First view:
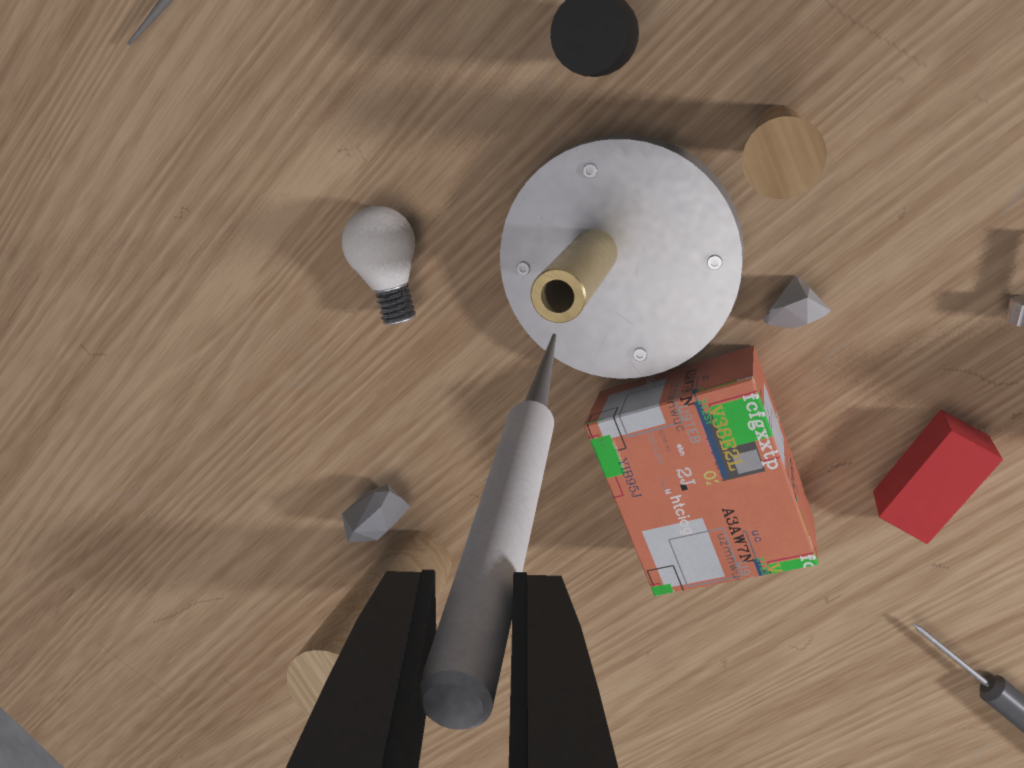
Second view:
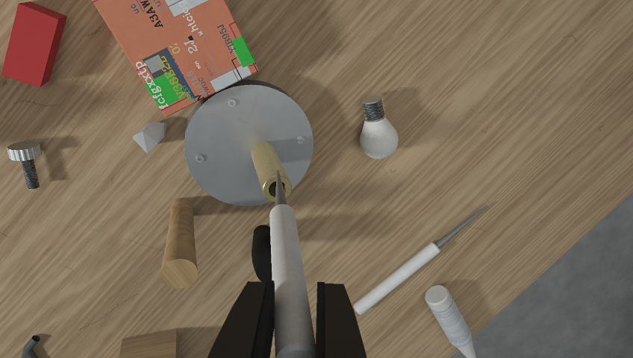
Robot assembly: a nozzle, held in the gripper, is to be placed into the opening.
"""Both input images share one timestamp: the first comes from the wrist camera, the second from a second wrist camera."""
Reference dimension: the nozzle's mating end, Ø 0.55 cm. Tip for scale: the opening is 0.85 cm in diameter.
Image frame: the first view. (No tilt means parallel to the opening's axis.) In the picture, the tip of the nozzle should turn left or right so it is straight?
right
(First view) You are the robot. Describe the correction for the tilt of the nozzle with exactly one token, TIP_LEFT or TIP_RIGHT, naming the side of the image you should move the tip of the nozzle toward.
TIP_RIGHT
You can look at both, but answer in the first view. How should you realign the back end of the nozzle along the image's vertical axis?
Tilt it up
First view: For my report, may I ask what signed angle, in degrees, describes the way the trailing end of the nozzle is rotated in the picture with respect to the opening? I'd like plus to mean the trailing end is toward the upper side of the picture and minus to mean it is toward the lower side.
-2.8°
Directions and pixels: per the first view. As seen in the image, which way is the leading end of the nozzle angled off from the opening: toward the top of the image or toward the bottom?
top
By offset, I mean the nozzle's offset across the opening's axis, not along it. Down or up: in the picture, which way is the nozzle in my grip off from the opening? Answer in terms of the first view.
down
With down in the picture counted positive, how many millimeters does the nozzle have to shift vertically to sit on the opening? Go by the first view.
-9.8 mm
